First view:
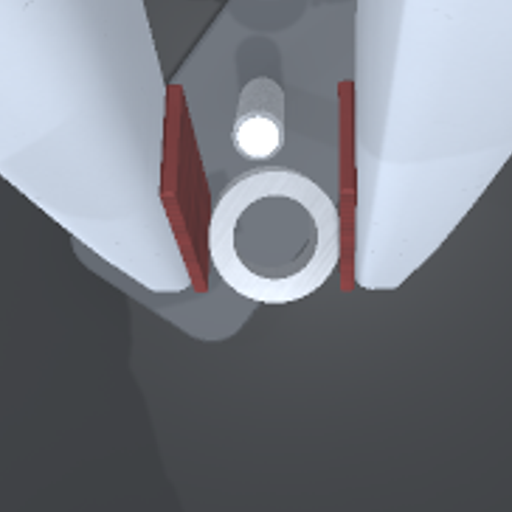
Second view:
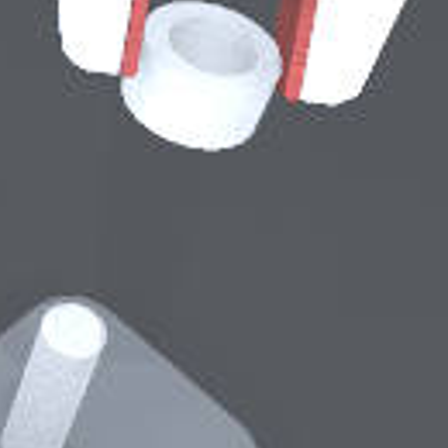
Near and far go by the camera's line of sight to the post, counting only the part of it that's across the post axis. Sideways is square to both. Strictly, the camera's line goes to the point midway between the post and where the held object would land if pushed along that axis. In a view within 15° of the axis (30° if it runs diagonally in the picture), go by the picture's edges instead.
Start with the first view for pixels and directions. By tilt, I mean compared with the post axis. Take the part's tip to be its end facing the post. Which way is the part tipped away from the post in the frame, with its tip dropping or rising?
dropping
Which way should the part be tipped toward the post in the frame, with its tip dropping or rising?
rising
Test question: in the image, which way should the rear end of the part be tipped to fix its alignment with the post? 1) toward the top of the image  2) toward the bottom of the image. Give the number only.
2
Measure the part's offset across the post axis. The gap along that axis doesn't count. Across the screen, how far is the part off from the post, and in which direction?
3.5 mm to the right
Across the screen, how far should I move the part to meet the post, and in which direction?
3.5 mm to the left
